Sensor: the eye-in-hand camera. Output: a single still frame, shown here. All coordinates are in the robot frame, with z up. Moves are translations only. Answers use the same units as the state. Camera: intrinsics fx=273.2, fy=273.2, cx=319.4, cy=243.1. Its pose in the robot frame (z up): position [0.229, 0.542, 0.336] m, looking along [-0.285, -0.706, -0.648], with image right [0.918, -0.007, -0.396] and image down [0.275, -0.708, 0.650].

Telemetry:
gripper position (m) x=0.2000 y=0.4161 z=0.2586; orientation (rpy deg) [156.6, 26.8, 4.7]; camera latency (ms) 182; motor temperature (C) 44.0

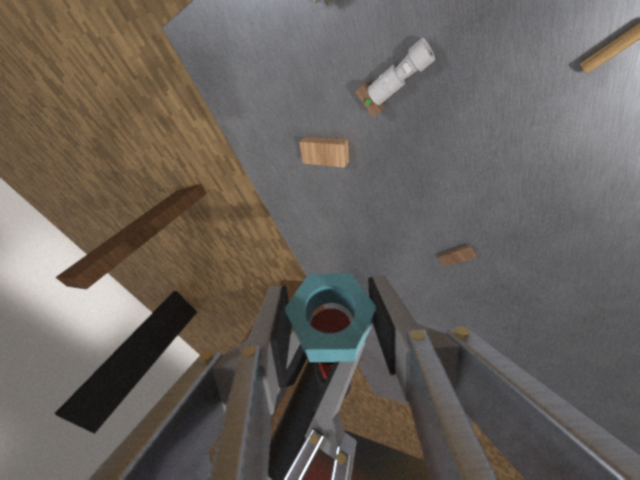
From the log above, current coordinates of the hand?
x=0.2000 y=0.4161 z=0.2586
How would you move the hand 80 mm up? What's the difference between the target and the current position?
x=0.0000 y=0.0000 z=0.0800
